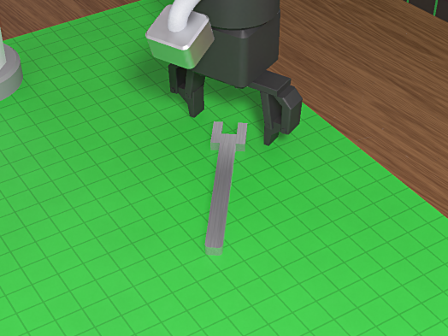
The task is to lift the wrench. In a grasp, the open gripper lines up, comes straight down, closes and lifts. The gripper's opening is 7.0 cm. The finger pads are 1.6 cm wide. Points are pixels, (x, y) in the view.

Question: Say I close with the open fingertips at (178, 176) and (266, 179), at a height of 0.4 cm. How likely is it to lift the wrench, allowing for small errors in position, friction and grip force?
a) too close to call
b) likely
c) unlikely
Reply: b
